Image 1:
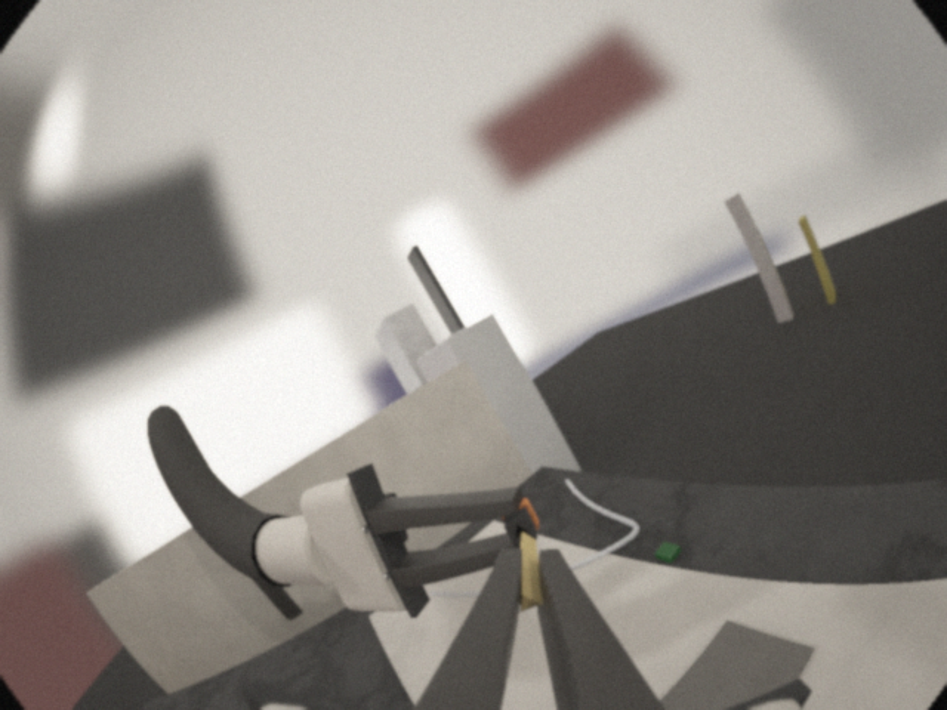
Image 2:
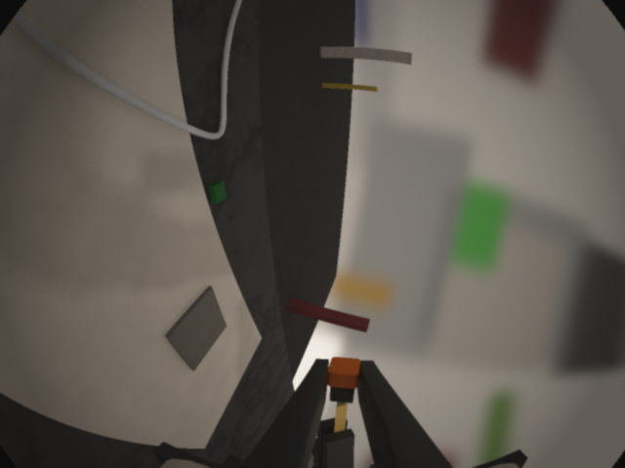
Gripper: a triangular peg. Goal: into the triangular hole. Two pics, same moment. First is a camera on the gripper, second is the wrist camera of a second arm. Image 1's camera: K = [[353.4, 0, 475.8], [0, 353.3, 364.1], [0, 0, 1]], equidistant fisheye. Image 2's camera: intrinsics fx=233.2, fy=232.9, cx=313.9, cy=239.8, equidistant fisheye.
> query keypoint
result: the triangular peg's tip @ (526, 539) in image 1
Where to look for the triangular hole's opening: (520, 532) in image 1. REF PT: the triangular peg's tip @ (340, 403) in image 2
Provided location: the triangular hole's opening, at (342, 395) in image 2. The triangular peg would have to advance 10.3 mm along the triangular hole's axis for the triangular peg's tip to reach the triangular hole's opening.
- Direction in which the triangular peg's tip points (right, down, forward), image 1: [0.12, 0.08, 0.99]
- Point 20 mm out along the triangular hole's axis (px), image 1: (520, 548)
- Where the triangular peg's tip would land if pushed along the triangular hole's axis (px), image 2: (341, 393)
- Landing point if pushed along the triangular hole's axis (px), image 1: (525, 531)
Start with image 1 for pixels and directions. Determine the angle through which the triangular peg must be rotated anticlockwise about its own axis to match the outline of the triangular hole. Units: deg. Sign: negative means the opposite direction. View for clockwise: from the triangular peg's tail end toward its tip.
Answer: 0.0
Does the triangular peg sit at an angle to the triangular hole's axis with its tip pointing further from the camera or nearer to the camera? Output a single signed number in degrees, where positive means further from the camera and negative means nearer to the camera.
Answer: -0.2
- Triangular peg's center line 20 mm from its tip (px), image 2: (339, 421)
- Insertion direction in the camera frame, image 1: [0.11, 0.09, 0.99]
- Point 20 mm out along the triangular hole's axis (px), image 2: (340, 414)
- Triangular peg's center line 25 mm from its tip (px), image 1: (527, 563)
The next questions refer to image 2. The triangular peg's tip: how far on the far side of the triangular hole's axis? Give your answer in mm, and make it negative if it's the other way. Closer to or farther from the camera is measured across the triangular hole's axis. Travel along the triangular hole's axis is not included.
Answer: 2
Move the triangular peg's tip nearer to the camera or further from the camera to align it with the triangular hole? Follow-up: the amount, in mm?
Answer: 2 mm nearer
